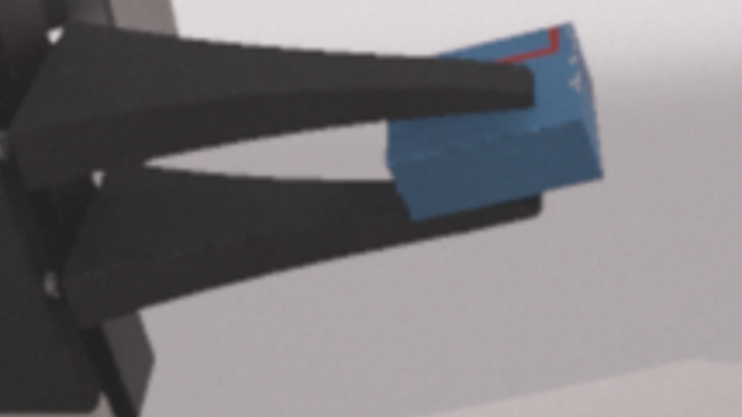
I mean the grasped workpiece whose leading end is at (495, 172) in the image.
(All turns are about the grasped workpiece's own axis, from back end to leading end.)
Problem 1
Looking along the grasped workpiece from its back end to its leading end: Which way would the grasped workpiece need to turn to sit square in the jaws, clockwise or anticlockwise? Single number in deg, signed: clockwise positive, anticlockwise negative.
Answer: -12

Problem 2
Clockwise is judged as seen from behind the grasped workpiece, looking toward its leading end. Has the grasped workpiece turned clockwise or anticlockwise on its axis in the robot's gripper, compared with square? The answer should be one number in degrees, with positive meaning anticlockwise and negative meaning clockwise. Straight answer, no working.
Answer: -12

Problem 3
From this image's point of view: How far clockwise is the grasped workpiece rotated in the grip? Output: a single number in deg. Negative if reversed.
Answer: -12
